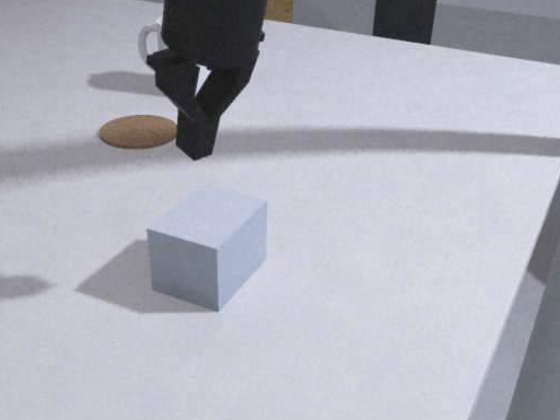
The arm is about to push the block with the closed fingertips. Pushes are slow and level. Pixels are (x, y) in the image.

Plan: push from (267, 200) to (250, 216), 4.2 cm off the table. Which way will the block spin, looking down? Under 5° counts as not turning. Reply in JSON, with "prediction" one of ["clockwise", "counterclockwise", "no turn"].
{"prediction": "clockwise"}
